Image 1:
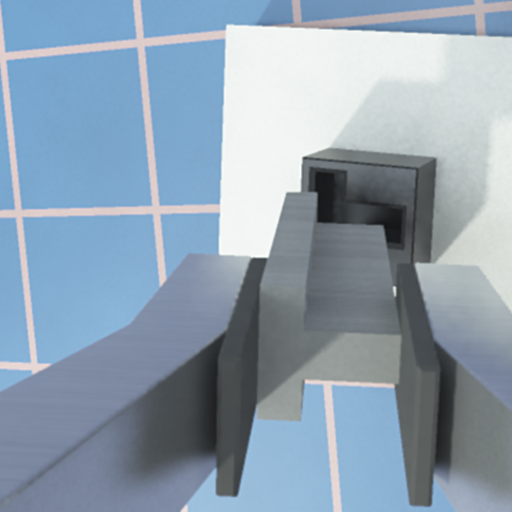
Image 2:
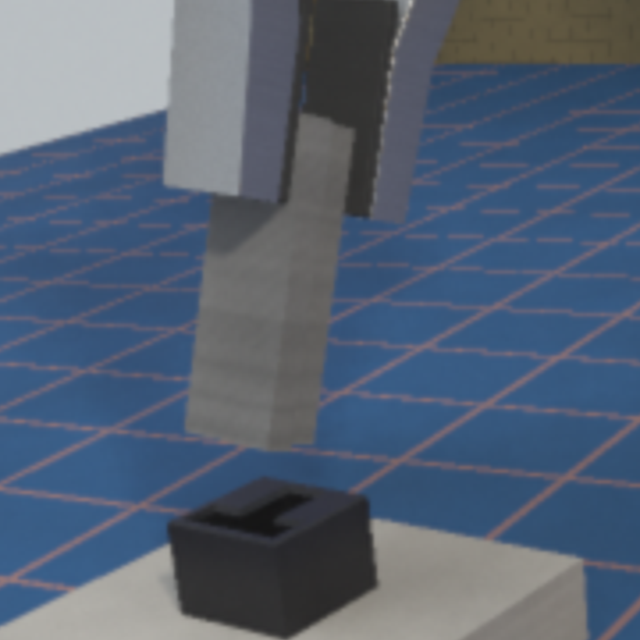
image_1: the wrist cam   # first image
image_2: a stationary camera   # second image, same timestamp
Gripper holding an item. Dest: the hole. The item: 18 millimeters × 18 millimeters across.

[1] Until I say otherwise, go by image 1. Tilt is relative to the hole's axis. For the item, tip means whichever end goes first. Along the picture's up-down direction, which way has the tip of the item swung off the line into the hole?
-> Upward

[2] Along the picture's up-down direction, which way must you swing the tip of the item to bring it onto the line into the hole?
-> Downward

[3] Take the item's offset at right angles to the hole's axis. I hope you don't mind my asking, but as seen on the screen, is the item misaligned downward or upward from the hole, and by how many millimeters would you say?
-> Downward, 1.3 mm

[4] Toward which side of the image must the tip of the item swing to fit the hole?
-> Right
